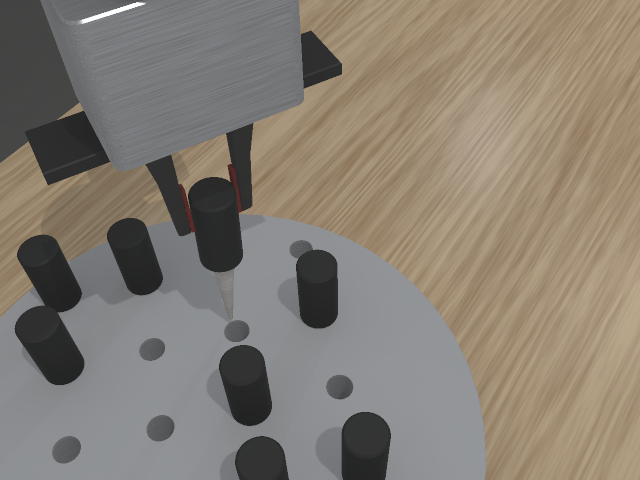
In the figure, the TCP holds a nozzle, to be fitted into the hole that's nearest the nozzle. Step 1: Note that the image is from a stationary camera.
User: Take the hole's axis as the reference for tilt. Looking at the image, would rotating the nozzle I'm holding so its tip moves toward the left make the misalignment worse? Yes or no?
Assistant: Yes
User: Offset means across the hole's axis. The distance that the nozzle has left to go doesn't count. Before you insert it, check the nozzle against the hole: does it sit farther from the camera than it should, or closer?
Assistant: Farther
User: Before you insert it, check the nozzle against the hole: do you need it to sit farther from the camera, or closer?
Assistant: Closer
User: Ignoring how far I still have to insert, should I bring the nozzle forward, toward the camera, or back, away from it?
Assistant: I should bring it forward.
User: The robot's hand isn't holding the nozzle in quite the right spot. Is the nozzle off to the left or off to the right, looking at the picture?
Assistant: It's off to the left.
